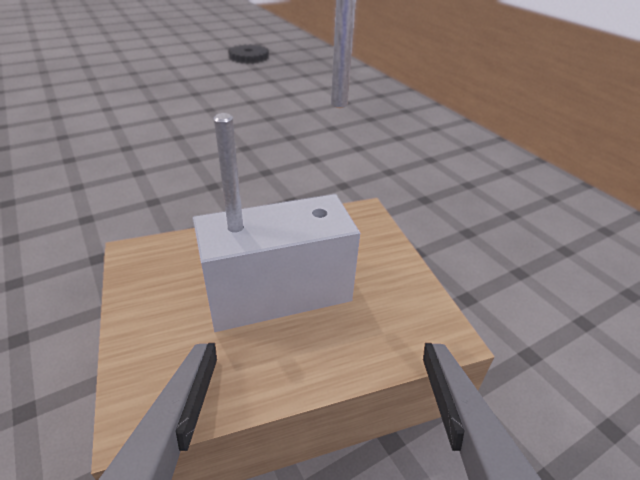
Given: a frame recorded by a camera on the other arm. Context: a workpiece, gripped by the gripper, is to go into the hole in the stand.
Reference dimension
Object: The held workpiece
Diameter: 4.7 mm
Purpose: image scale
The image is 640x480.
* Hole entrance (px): (319, 213)
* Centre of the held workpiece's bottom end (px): (339, 105)
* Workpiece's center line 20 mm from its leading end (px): (344, 28)
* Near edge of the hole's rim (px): (319, 217)
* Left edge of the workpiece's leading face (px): (332, 105)
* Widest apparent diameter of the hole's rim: 16 px
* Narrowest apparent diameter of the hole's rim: 9 px
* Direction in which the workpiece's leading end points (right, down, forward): [-0.03, 0.77, 0.64]
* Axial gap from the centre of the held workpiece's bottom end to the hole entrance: 33.9 mm
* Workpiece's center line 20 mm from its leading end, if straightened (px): (344, 28)
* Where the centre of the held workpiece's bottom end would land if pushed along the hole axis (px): (332, 204)
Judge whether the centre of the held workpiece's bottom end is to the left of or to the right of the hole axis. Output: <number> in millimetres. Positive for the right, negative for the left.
+4.0
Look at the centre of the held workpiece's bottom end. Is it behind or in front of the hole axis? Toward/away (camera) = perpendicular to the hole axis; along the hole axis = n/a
Behind
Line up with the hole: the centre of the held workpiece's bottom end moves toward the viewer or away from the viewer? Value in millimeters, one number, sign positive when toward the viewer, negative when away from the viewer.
+5.0
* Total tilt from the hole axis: 0°
